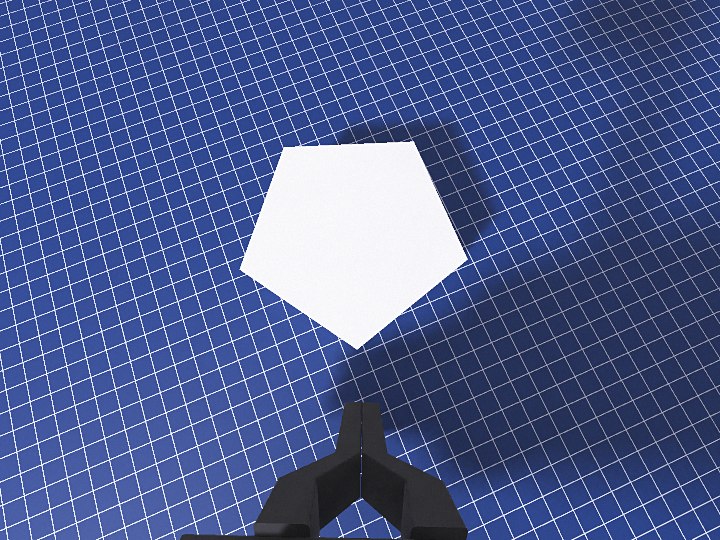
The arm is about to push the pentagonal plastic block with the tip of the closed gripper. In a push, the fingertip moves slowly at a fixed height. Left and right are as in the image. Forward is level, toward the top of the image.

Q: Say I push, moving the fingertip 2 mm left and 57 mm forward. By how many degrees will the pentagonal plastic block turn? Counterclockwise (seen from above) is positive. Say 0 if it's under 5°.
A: 0

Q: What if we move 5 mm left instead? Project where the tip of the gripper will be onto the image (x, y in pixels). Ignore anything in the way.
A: [347, 424]
